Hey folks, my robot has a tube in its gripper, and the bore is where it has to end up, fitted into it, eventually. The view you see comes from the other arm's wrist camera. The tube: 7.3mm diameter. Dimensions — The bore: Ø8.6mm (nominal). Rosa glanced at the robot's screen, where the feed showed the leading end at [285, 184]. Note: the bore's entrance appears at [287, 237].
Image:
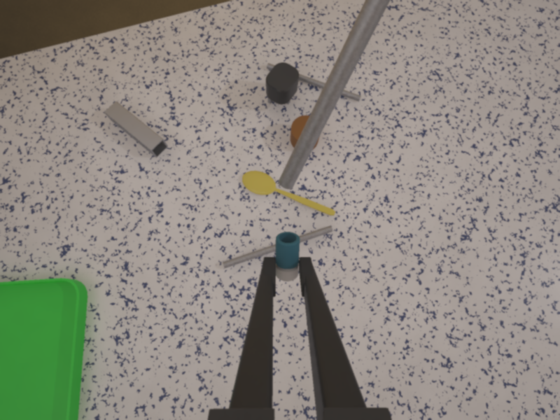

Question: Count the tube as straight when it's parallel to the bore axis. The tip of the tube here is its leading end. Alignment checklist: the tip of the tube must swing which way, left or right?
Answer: right
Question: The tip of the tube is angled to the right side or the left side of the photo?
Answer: It is angled to the left side.
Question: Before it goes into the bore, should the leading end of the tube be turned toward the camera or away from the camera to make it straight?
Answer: toward
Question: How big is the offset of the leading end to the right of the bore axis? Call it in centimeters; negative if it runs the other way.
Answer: -0.16
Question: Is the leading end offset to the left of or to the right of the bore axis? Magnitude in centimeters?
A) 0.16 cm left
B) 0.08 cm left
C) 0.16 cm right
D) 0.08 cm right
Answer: A
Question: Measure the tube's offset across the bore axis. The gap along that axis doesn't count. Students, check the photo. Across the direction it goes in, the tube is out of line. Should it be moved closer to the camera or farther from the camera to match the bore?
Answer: Closer
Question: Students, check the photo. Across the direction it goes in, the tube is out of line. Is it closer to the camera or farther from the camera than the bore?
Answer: Farther
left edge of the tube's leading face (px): [278, 181]
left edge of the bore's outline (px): [278, 237]
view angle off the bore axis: 56 degrees
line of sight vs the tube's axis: 60 degrees
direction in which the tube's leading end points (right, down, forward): [-0.38, 0.73, 0.57]
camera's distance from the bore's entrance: 16.7 cm
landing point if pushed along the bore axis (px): [284, 234]
